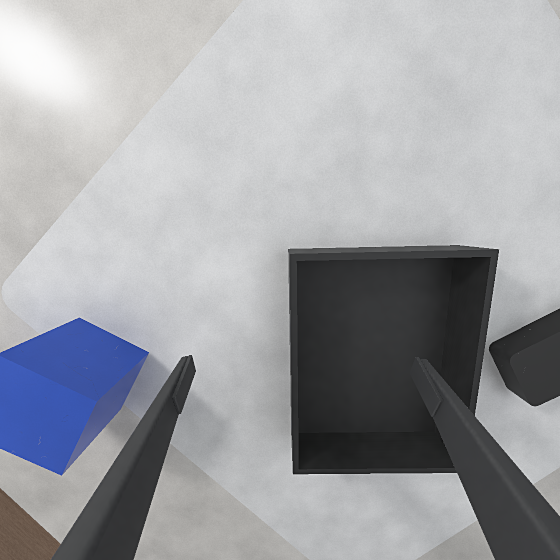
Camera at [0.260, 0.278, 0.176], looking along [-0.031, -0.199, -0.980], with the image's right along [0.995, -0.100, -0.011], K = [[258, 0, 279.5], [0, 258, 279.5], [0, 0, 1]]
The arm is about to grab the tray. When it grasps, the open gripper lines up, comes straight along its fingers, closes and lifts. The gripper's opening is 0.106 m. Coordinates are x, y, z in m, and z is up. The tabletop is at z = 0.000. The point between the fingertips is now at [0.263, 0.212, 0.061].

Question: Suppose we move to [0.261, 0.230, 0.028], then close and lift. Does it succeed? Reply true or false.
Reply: true
